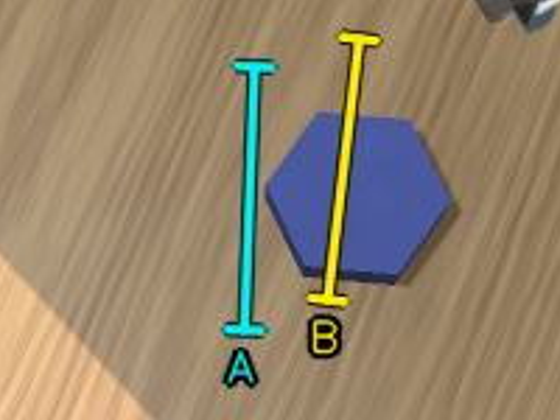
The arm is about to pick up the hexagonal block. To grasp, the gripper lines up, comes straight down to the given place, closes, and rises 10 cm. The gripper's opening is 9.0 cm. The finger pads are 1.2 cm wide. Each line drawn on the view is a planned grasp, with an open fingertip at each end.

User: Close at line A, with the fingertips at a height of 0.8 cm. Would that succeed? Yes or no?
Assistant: No
